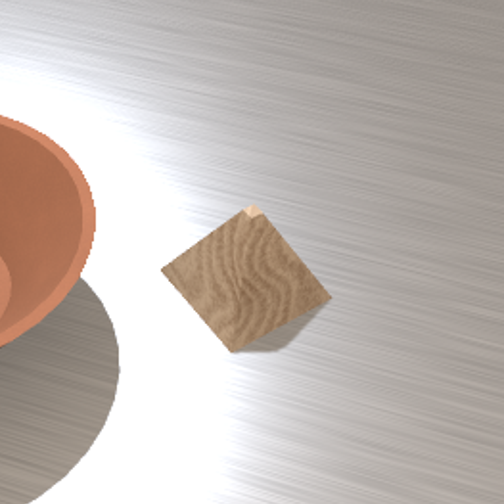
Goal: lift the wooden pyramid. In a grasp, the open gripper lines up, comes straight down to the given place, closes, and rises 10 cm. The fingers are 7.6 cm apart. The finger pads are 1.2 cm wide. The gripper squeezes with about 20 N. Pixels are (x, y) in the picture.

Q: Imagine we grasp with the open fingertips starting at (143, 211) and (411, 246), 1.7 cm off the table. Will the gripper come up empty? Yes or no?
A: Yes
